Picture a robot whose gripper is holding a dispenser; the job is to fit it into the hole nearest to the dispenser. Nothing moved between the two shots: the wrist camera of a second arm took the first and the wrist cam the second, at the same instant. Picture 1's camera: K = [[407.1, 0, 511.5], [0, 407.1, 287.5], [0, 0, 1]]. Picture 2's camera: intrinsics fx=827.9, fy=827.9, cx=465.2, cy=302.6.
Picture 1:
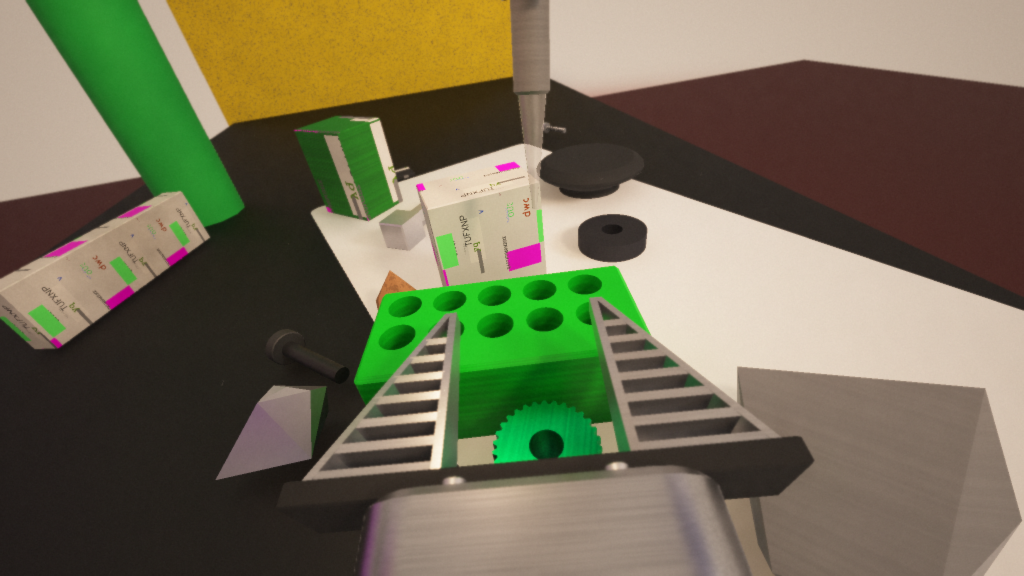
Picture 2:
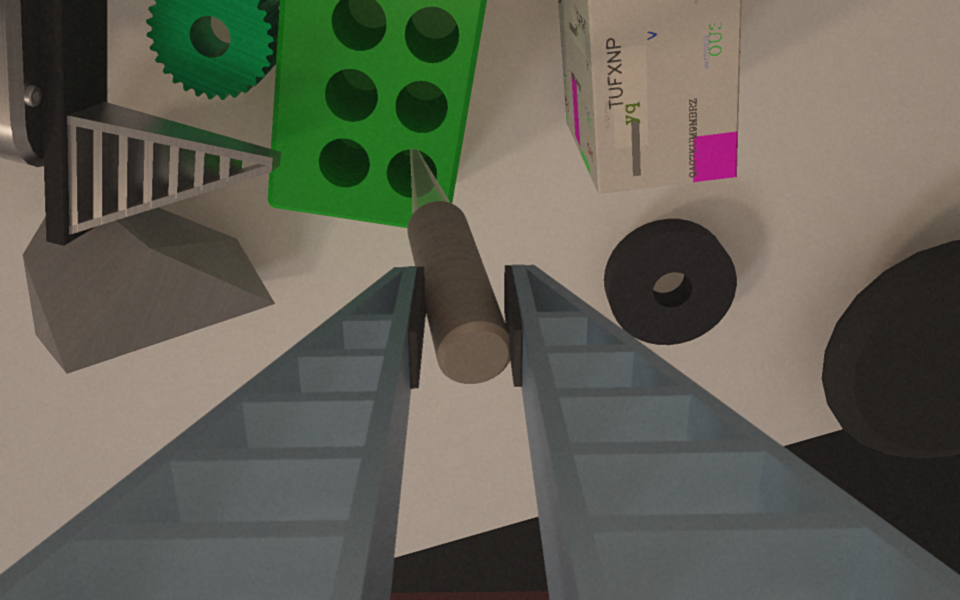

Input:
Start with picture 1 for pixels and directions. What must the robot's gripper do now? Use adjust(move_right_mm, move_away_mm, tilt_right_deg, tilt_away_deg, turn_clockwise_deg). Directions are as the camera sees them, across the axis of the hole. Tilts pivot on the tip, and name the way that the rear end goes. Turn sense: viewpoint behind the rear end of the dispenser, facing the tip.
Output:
adjust(-1.1, 0.1, -4, -10, 0)
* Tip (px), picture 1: [534, 208]
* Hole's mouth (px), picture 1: [539, 289]
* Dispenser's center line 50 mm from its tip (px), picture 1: [530, 54]
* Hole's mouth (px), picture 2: [421, 107]
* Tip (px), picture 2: [414, 151]
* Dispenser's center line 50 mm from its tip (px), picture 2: [445, 255]
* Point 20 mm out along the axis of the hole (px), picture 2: [418, 126]
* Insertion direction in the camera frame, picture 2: [-0.01, -0.46, 0.89]
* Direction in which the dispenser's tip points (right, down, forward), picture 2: [-0.17, -0.54, 0.83]
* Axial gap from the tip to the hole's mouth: 37.8 mm
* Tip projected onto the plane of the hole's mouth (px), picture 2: [420, 111]
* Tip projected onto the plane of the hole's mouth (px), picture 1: [542, 289]
